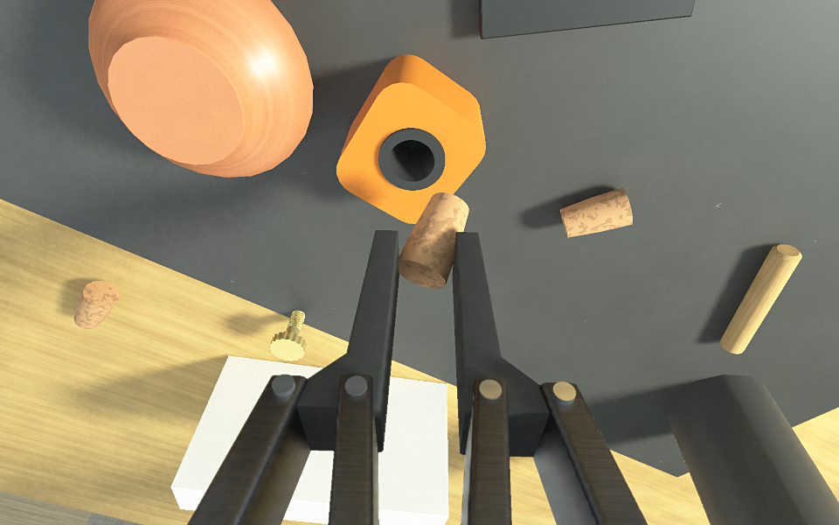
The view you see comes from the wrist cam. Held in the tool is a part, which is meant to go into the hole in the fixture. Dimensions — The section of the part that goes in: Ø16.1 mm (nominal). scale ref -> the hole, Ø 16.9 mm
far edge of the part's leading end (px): (451, 216)
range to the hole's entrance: 17.1 cm
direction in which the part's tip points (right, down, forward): [0.36, -0.84, 0.41]
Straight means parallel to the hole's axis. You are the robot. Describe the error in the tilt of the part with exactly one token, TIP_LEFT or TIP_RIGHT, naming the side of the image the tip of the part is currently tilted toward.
TIP_RIGHT
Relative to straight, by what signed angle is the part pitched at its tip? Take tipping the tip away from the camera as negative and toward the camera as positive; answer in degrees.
+24°
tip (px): (449, 205)
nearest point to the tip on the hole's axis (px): (408, 192)
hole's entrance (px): (411, 161)
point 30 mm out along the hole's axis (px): (407, 206)
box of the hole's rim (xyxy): [388, 140, 434, 181]
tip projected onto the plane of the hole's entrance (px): (448, 173)
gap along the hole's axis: 21.4 mm
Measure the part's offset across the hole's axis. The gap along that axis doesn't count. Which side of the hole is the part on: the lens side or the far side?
the far side
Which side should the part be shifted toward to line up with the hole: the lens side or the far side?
the lens side
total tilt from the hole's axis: 30°
